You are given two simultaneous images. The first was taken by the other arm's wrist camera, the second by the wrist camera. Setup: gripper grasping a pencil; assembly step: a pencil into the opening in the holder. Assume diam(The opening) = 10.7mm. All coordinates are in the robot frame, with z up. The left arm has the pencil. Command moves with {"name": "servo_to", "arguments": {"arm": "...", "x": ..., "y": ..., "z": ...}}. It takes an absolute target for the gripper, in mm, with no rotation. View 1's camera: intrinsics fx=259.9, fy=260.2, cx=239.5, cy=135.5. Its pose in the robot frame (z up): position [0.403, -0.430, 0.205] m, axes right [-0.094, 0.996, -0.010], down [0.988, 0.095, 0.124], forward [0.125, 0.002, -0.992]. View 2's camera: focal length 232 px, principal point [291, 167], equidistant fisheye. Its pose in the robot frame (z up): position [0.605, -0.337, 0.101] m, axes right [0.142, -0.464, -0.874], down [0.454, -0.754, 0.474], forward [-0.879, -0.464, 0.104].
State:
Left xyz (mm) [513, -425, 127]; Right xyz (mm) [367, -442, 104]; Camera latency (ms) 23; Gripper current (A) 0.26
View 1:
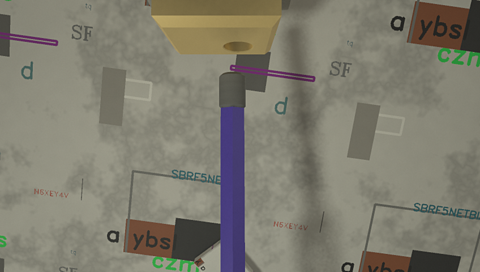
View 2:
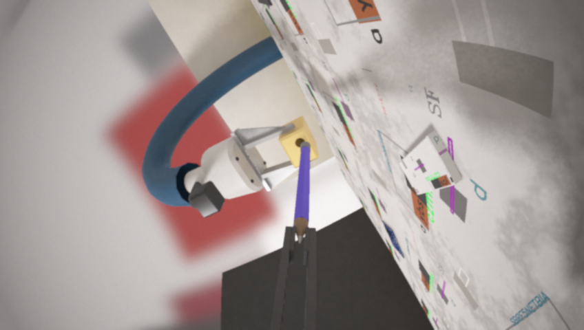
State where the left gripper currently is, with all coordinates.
[513, -425, 127]
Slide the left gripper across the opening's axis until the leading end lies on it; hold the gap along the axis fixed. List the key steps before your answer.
Now at [513, -425, 127]
Move by [-1, 2, 5]
x: 513 - 1 = 512
y: -425 + 2 = -423
z: 127 + 5 = 132
=> {"name": "servo_to", "arguments": {"arm": "left", "x": 512, "y": -423, "z": 132}}
